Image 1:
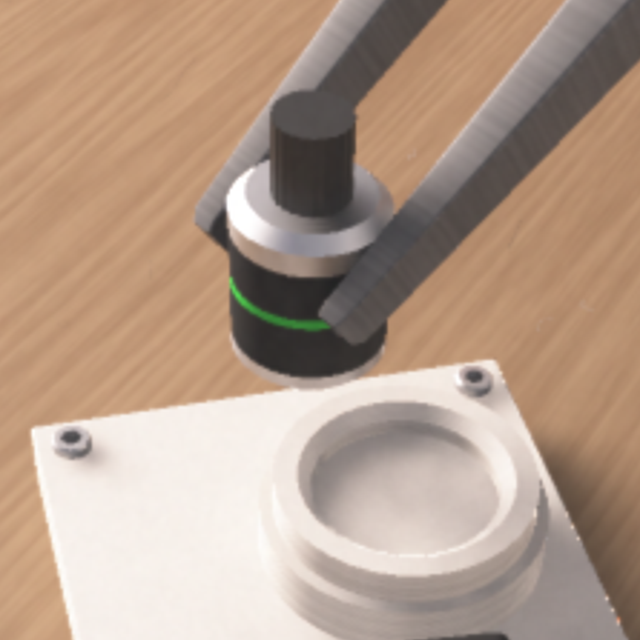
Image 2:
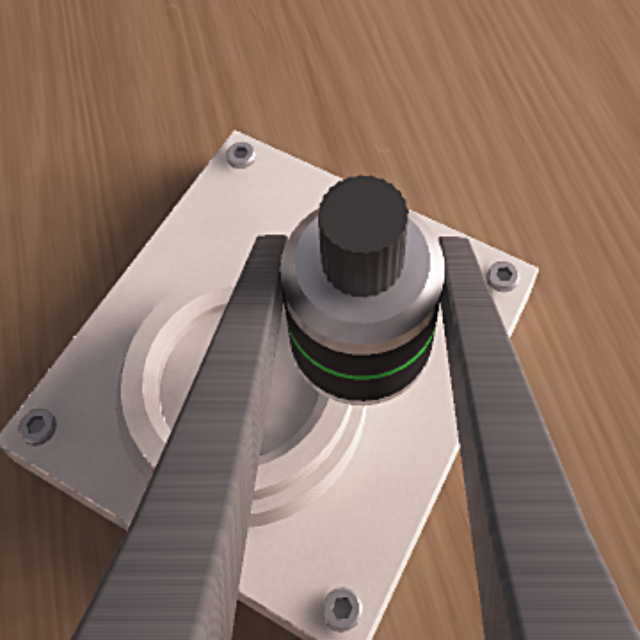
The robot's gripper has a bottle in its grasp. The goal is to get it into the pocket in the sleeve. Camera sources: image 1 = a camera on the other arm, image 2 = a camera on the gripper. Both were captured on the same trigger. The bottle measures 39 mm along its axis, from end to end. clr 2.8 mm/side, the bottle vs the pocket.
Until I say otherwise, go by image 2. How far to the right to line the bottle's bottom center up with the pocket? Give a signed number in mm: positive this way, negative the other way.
-20.2

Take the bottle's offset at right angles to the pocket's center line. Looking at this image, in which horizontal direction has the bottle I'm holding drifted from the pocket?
To the right.

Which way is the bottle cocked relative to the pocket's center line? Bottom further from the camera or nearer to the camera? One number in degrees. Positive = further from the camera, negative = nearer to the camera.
0
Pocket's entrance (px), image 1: [407, 475]
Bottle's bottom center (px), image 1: [308, 347]
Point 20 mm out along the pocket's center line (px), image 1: [415, 371]
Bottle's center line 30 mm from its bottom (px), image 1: [312, 173]
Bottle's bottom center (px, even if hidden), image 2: [361, 340]
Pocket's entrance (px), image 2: [238, 371]
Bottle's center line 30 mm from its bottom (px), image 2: [362, 248]
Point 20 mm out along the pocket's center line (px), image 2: [224, 321]
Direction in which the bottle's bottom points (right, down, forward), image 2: [-0.02, 0.59, 0.81]
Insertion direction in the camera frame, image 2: [-0.02, 0.59, 0.81]
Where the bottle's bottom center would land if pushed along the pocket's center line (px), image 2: [361, 367]
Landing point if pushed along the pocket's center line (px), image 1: [307, 404]
